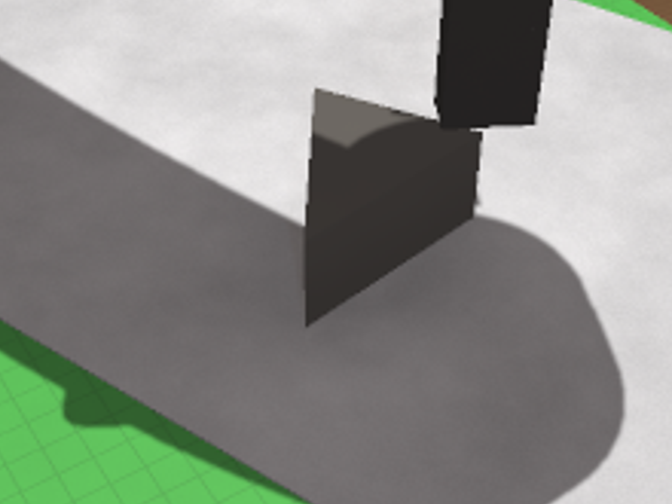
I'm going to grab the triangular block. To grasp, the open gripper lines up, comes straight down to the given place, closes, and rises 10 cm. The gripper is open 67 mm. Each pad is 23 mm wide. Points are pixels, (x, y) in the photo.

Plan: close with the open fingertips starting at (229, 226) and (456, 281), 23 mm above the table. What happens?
It's held firmly, and lifts cleanly.
